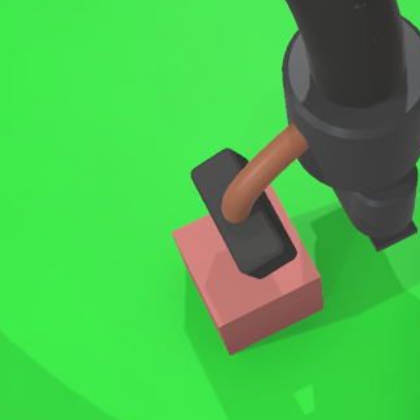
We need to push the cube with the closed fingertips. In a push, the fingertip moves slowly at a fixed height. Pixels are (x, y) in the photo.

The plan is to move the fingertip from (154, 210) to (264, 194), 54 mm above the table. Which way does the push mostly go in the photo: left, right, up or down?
right

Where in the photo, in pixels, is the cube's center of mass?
(250, 271)

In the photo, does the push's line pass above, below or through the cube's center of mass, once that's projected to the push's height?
Above it

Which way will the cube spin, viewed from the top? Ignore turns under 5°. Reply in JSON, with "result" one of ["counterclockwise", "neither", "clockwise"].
{"result": "clockwise"}
